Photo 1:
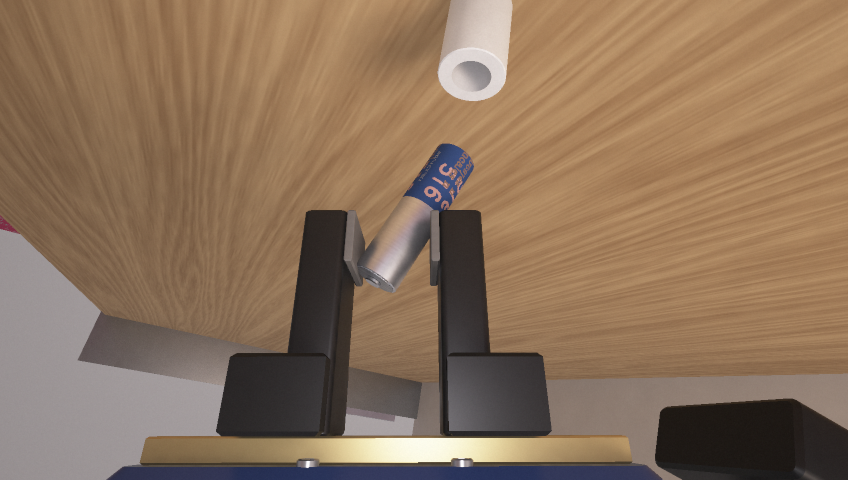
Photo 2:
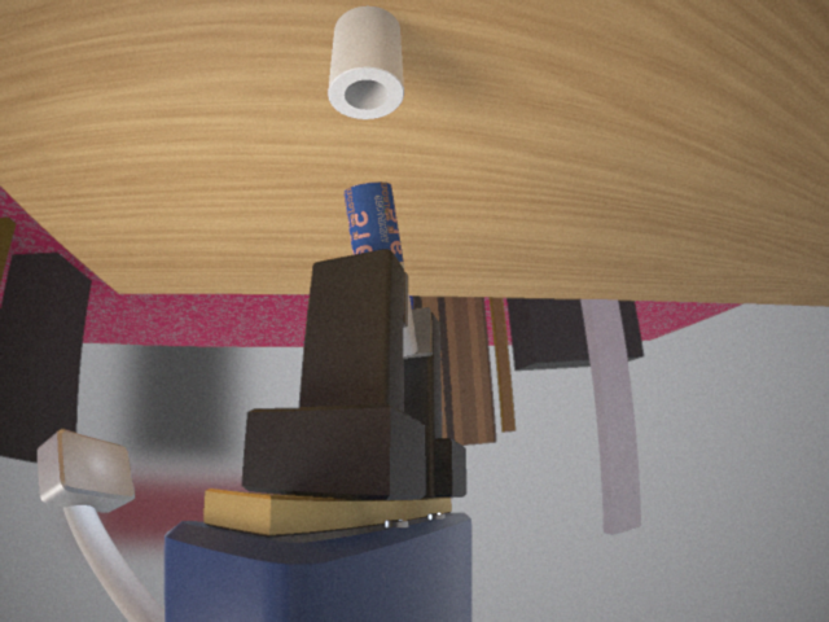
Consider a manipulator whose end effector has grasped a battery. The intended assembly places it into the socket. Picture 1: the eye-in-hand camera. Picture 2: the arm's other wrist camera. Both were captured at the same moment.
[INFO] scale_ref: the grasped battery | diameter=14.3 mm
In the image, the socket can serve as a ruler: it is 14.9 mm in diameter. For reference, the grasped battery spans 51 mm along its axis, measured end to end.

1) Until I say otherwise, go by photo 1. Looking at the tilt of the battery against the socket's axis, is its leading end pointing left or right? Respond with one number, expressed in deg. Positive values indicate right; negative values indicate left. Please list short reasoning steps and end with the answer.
Leading end at [455, 158]
50 mm back along its center line: [374, 279]
If it were straight, that would be at [434, 300]
The difference has a component of 63.3 px left
At about 3.43 px/mm, that's 63.3 / 3.43 = 18.5 mm
Its rear end leans asin(18.5 / 50) = 22° that way, so its leading end points right
Answer: 22
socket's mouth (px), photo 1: [471, 76]
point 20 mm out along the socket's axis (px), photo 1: [465, 118]
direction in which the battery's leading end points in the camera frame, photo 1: [0.50, -0.79, 0.36]
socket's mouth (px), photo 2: [366, 95]
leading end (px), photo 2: [367, 187]
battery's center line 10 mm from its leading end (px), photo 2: [372, 220]
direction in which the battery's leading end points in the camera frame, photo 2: [-0.16, -0.98, -0.08]
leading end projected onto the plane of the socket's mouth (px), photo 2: [367, 98]
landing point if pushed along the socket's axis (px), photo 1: [467, 76]
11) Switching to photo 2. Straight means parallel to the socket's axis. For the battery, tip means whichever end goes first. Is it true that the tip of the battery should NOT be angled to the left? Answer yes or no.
yes
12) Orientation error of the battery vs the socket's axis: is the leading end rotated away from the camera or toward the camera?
toward
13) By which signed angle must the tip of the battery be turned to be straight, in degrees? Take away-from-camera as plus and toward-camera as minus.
+20°
